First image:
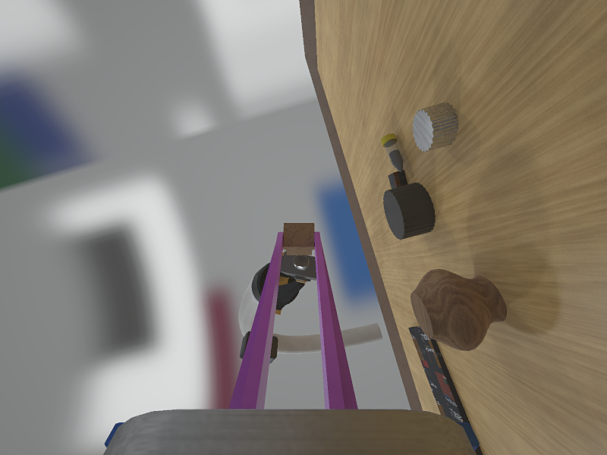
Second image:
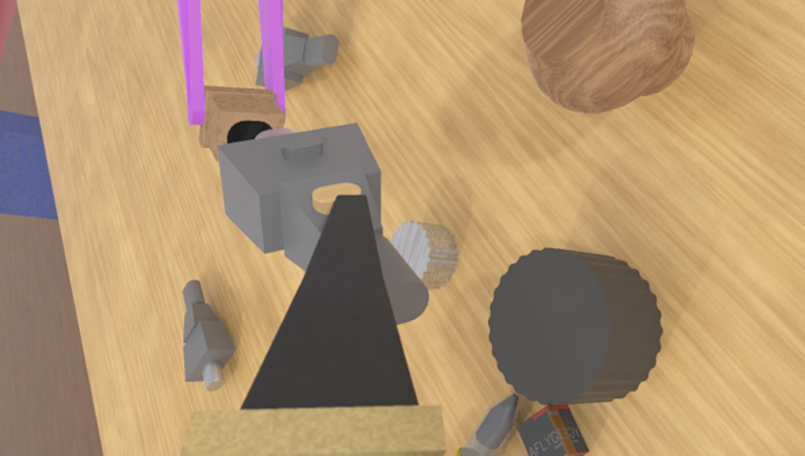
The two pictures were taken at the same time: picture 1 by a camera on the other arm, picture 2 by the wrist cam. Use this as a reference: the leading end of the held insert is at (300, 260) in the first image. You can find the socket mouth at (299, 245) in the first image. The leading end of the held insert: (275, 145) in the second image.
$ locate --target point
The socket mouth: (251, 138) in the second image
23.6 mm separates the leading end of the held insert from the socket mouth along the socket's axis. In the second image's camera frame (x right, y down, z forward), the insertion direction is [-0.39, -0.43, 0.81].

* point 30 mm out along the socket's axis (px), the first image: (299, 256)
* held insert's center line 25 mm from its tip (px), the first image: (301, 266)
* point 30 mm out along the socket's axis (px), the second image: (275, 173)
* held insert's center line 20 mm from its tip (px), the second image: (296, 174)
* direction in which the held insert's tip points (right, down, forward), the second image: [-0.41, -0.48, 0.78]
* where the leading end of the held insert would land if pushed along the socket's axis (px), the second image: (256, 120)
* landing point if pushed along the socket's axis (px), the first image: (300, 252)

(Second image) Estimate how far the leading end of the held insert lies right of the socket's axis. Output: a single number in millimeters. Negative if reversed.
2

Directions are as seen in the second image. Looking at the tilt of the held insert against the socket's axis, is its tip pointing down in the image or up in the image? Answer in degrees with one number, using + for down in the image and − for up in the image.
-4

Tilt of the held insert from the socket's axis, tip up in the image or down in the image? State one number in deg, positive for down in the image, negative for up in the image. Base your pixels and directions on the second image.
-4

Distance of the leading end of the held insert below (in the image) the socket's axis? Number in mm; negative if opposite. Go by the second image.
-6

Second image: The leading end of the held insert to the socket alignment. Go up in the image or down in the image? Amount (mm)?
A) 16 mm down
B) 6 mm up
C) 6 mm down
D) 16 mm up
C

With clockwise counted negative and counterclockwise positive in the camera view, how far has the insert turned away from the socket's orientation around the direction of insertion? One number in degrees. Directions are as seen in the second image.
+11°

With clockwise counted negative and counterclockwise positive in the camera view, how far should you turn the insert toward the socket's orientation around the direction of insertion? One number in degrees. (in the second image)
-11°

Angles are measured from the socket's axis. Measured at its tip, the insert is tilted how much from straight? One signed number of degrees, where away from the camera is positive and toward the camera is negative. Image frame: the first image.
-3°

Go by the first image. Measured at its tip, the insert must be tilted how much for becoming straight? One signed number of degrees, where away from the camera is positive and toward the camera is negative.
+3°
